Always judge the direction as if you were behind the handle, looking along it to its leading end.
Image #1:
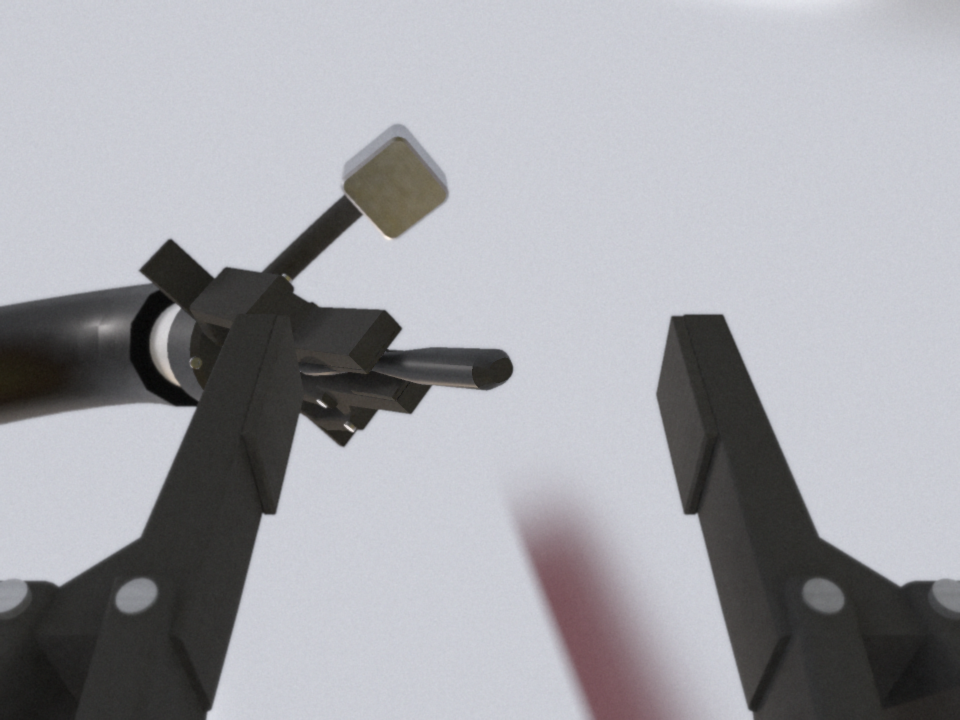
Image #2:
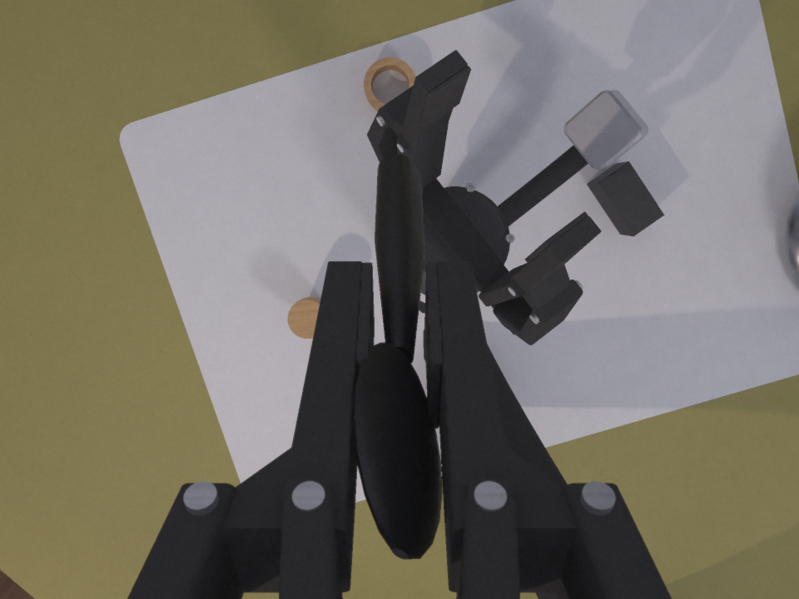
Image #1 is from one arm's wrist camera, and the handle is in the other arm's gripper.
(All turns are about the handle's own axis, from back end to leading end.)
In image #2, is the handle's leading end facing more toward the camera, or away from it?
away
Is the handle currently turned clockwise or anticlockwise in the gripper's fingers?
anticlockwise
